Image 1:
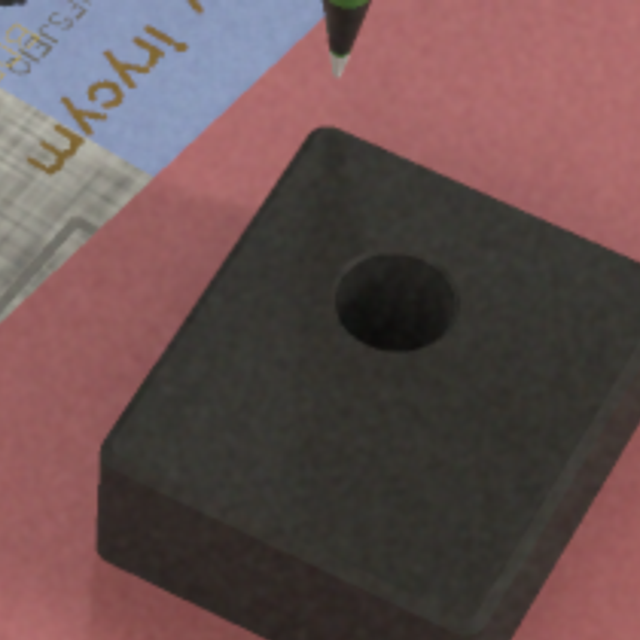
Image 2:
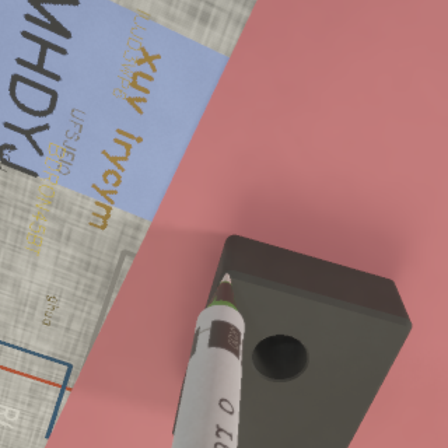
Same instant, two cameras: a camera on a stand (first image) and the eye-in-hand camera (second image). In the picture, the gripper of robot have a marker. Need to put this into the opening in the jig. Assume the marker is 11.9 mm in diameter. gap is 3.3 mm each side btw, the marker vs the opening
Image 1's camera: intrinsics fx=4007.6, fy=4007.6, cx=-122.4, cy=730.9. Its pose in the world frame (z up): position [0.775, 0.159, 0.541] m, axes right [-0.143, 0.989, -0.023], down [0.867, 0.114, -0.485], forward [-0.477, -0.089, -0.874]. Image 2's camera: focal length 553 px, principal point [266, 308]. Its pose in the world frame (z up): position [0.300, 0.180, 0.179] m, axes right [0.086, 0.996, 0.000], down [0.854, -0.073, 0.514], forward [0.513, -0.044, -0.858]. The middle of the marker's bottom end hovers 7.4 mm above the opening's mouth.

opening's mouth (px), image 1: [395, 299]
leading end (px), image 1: [337, 75]
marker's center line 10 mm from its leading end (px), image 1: [341, 35]
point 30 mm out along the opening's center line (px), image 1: [413, 182]
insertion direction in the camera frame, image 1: [0.02, 0.49, 0.87]
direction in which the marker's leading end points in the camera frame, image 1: [0.02, 0.49, 0.87]
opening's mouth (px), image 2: [279, 358]
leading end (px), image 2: [227, 275]
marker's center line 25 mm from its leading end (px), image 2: [220, 321]
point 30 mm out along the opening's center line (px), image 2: [282, 420]
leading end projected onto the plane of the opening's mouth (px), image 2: [228, 264]
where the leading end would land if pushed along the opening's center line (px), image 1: [333, 104]
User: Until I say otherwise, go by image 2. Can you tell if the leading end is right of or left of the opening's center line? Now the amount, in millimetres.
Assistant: 17.2 mm left
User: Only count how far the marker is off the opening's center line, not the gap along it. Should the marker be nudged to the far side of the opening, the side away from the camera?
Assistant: Yes
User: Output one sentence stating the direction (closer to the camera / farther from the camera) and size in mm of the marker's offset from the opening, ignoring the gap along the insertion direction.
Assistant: The marker is 34.7 mm closer to the camera.
